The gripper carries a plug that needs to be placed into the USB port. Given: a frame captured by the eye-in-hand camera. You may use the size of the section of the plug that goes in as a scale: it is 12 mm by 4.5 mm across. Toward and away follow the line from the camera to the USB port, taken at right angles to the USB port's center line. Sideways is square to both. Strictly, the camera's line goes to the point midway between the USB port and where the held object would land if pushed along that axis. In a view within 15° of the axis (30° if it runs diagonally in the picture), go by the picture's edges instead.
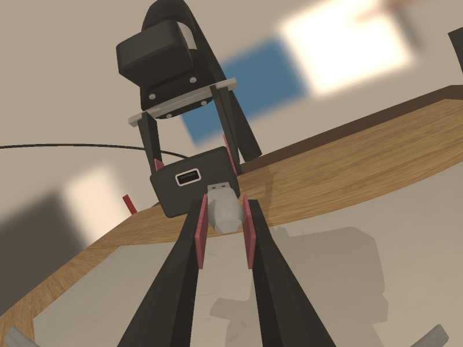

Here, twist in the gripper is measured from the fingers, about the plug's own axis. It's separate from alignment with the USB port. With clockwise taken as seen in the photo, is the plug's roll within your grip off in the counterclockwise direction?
Yes

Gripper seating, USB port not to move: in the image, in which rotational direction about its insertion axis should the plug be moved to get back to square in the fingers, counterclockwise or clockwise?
Clockwise

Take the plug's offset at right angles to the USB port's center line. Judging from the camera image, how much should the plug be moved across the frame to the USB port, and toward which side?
18.3 mm toward the left

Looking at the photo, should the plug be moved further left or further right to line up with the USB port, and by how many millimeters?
Further left, 18.3 mm

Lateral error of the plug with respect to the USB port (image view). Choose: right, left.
Right

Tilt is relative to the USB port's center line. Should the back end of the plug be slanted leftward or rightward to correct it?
It should be slanted leftward.

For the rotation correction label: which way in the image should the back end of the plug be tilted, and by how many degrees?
Left, 8°

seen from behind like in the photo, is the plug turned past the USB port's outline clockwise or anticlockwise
clockwise

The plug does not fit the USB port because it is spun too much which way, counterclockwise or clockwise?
clockwise
